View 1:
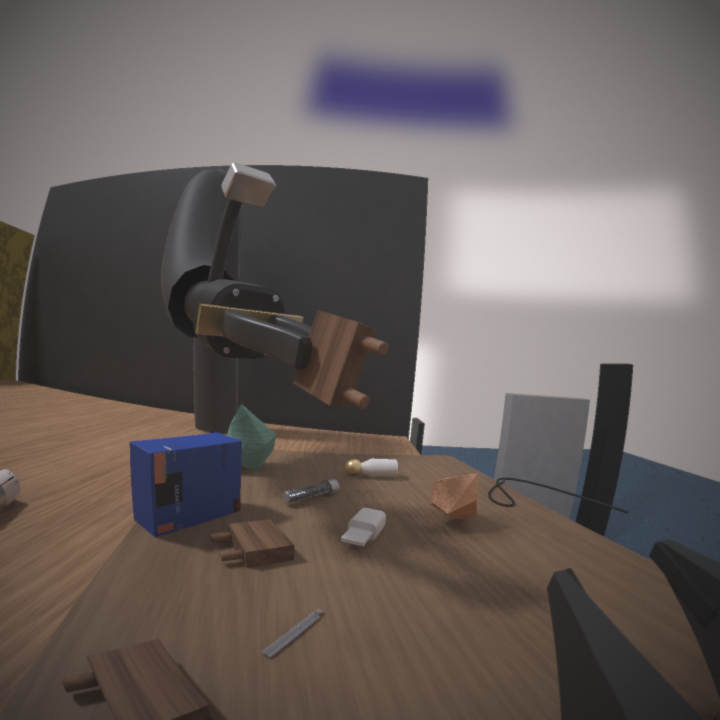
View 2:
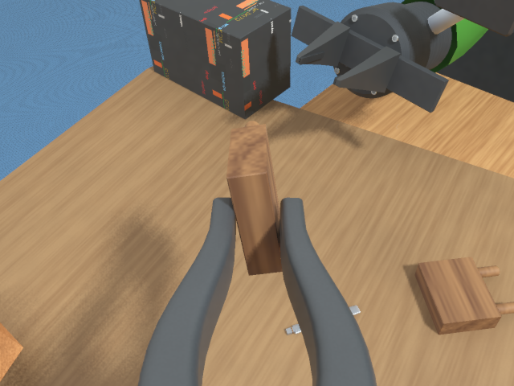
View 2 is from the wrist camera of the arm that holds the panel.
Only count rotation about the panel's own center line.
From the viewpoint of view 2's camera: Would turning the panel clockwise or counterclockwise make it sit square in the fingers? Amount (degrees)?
Clockwise, 9.2°
